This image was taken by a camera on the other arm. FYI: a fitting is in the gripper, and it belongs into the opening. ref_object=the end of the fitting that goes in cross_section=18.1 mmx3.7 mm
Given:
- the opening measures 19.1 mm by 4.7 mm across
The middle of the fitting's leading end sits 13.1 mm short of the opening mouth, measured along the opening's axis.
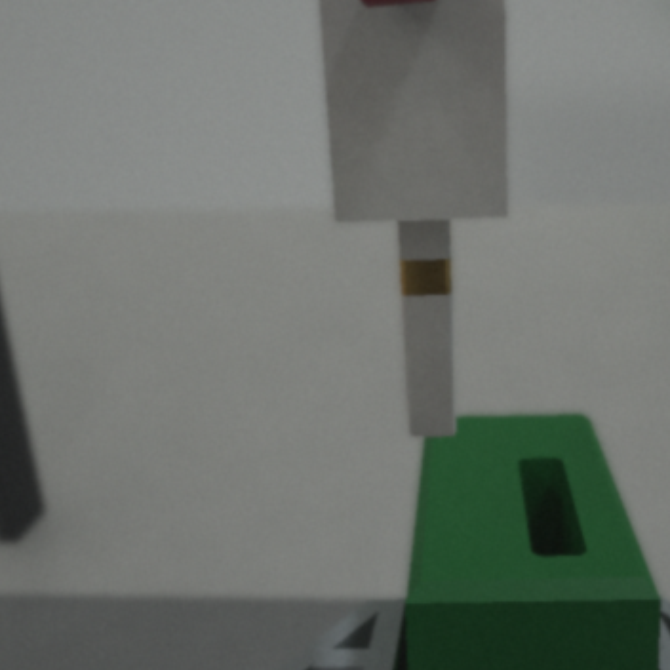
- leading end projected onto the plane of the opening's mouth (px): (438, 528)
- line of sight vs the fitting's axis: 66 degrees
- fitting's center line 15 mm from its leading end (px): (427, 217)
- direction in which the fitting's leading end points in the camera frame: [0.03, 0.95, 0.30]
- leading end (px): (434, 389)
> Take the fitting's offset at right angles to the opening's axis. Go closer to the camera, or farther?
Farther.
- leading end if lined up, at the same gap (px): (548, 369)
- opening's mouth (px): (548, 501)
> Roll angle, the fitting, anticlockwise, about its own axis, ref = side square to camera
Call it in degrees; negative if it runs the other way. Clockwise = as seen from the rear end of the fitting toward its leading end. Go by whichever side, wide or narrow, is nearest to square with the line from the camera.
-2
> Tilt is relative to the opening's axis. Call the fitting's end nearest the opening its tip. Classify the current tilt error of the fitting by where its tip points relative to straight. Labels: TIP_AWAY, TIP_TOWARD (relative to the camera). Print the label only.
TIP_AWAY
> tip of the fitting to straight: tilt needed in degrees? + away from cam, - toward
-4°
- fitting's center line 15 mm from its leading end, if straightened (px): (428, 214)
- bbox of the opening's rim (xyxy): [517, 457, 588, 556]
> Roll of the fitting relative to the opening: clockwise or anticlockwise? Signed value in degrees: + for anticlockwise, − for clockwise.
1
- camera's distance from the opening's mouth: 8.3 cm
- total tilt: 4 degrees
